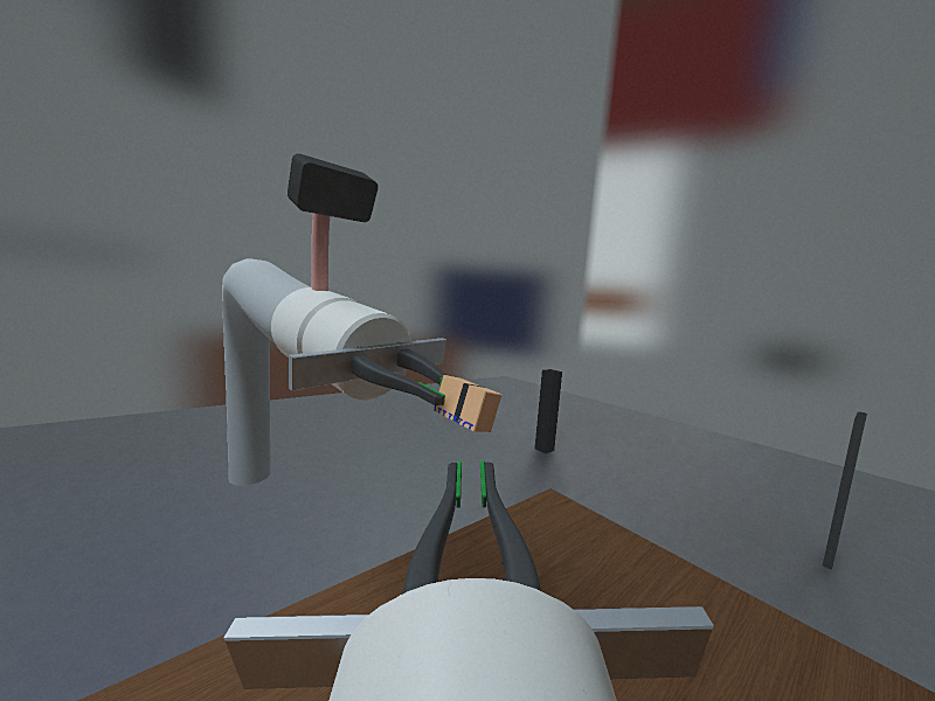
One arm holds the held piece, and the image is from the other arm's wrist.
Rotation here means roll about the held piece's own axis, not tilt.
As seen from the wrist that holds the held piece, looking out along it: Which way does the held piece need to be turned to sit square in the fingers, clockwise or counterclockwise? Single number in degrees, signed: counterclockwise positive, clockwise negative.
-17
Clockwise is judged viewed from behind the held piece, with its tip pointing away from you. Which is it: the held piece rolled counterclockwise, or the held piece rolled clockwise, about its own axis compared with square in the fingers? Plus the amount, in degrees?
counterclockwise, 17°
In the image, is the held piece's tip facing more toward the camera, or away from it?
toward
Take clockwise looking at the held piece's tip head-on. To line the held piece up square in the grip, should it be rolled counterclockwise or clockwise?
counterclockwise
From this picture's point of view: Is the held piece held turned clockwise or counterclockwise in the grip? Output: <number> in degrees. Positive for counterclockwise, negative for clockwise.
-17
